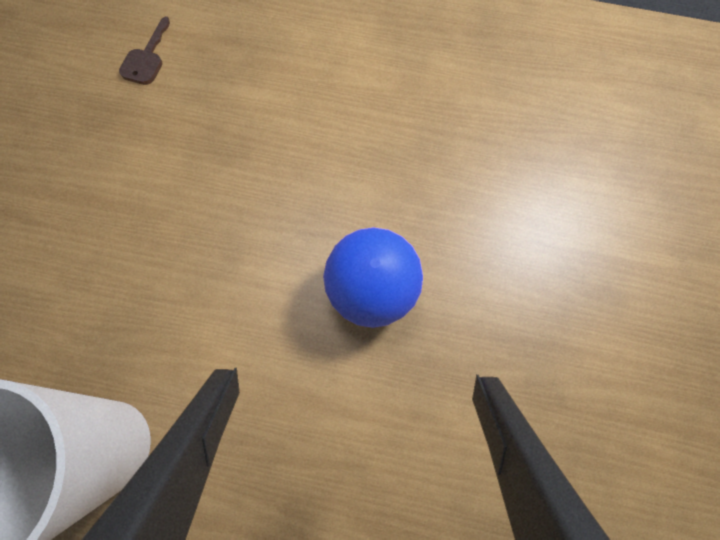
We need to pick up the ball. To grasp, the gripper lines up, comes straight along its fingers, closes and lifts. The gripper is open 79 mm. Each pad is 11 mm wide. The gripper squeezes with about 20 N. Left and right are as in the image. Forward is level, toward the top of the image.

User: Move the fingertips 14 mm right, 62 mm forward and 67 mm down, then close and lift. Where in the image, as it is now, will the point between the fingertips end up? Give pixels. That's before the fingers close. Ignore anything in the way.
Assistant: (382, 263)

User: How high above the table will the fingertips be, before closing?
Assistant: 37 mm

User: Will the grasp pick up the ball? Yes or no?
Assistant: Yes

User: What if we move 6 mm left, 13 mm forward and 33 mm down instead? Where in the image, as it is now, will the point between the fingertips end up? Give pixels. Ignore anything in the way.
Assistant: (342, 351)

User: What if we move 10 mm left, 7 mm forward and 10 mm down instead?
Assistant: (328, 363)

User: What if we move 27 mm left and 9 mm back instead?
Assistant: (272, 413)

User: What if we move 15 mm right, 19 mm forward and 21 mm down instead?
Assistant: (394, 333)
